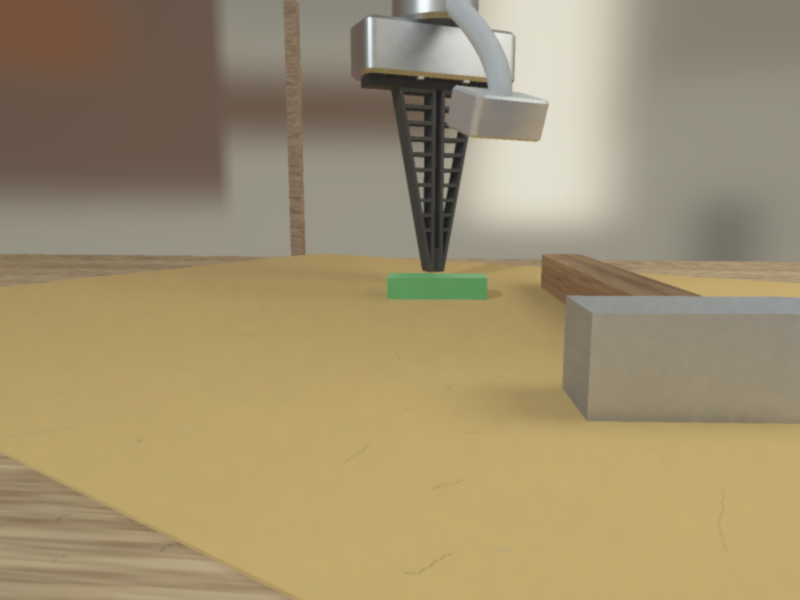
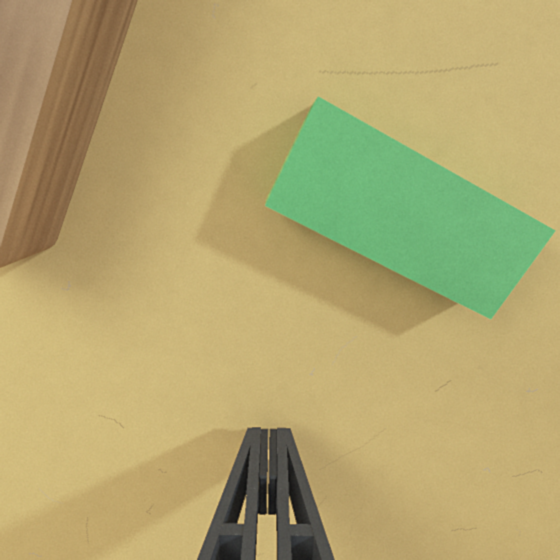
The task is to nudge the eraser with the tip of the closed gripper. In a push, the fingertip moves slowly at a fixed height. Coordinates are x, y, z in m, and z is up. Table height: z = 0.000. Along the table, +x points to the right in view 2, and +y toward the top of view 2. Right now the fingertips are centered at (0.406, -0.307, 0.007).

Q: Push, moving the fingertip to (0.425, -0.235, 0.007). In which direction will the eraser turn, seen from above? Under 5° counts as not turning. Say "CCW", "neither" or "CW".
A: CW

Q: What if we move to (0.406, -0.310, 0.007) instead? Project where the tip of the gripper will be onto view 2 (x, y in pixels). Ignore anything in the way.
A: (268, 456)
